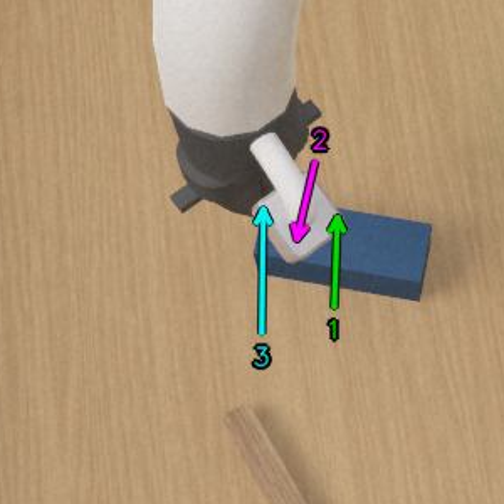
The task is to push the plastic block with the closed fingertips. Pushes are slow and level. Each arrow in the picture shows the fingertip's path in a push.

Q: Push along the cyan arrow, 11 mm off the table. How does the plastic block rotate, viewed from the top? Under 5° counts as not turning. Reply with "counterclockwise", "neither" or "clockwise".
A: clockwise
